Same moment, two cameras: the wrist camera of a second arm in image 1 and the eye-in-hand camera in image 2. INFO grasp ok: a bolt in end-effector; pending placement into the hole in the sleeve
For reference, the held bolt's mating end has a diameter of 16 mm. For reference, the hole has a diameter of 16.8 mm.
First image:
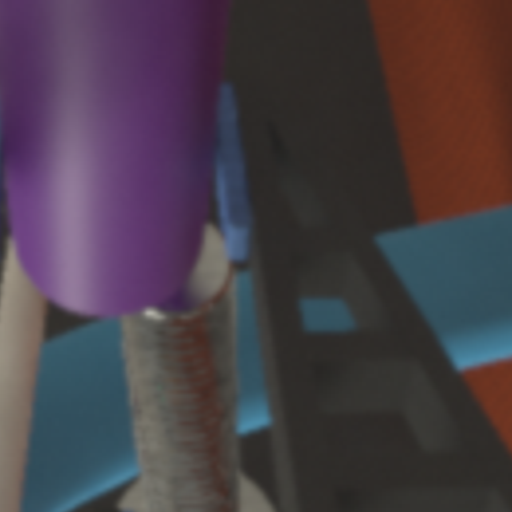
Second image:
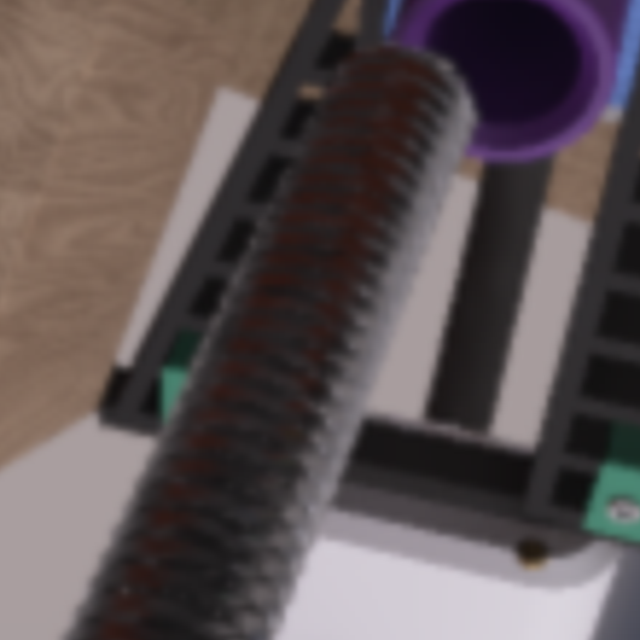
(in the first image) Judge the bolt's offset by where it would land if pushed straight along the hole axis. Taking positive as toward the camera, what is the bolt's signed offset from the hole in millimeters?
-1 mm
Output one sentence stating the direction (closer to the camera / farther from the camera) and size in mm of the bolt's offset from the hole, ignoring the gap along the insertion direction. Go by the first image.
The bolt is 1 mm farther from the camera.
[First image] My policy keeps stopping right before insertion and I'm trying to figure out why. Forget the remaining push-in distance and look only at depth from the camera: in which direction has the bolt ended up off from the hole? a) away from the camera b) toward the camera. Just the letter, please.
a
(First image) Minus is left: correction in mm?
-8 mm
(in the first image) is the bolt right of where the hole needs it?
yes
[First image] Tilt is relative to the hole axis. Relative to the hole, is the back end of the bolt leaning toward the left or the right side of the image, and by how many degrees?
Toward the right side, 4 degrees
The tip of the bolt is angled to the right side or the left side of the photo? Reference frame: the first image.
It is angled to the left side.
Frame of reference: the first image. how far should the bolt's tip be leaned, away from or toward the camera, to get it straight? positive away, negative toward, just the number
-5°
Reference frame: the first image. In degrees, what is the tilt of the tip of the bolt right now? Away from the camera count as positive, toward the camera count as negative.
+5°
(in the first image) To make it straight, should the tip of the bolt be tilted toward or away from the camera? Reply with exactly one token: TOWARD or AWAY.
TOWARD
